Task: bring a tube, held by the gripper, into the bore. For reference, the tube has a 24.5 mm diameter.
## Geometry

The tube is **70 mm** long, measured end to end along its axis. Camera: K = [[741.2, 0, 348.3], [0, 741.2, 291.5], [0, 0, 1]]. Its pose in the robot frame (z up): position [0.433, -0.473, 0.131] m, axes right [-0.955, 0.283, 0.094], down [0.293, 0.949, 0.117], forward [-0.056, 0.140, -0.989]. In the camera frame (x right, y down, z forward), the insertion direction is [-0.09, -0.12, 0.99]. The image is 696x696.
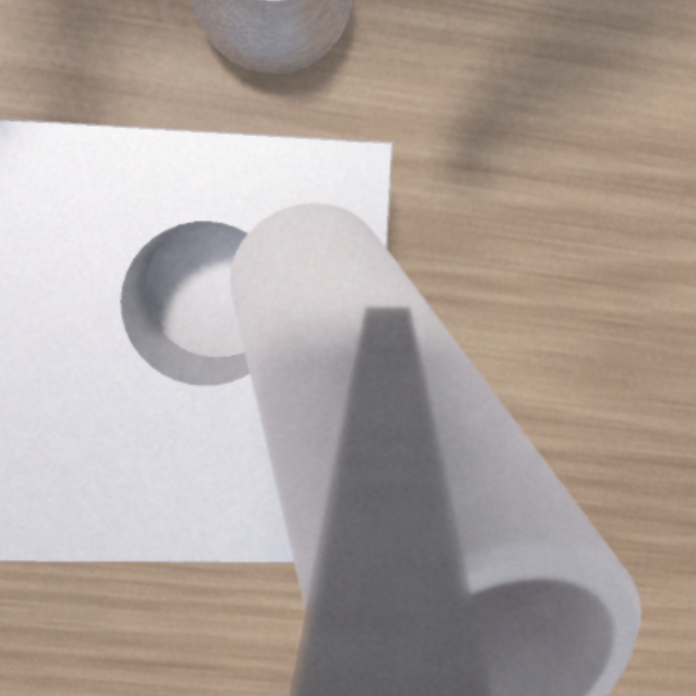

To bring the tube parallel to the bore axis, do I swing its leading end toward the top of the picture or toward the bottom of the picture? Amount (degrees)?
Down, 19°
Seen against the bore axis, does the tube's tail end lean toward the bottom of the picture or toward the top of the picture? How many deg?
Down, 19°
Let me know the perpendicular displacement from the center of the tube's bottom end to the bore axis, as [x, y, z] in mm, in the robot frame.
[19.0, 1.2, 0.0]
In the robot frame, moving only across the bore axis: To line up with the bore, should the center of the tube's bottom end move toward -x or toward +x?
+x
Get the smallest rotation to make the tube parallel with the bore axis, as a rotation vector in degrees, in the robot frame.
[21, 3, 0]
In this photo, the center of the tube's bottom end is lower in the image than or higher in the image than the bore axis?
Higher
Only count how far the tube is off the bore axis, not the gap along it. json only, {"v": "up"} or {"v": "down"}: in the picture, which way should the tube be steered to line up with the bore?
{"v": "down"}
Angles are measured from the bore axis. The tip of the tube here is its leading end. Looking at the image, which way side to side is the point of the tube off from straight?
Left
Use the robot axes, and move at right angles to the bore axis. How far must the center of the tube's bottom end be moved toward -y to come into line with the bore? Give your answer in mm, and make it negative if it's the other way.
-1
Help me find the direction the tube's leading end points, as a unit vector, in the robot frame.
[0.05, -0.36, -0.93]
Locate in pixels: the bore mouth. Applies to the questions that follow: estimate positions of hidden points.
[205, 304]
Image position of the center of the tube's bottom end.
[309, 278]
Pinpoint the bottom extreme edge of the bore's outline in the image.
[207, 386]
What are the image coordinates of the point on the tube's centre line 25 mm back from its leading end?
[348, 361]
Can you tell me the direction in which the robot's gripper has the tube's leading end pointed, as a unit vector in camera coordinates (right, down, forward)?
[-0.24, -0.43, 0.87]
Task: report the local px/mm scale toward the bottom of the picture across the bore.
5.5
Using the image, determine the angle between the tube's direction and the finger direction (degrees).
16°
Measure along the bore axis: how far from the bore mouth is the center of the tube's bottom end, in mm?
Hard to tell when looking along the axis: probably 15 to 30 mm. A look from the side would settle it.
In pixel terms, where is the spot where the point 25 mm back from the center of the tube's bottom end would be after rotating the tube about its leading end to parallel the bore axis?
[318, 298]
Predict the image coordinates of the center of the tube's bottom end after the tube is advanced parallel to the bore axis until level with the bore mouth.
[304, 267]
